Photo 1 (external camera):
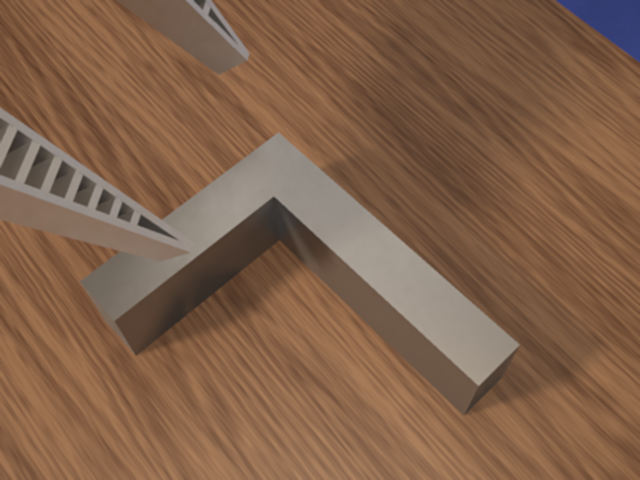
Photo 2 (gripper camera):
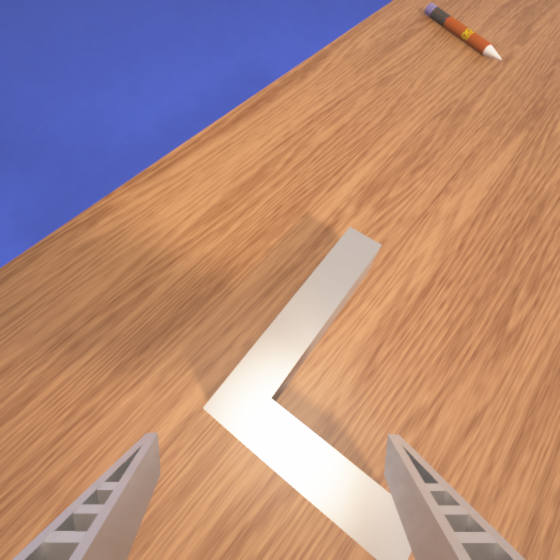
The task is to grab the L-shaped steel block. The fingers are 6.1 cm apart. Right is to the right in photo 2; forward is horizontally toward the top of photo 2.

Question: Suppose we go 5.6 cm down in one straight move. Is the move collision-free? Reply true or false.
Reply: false
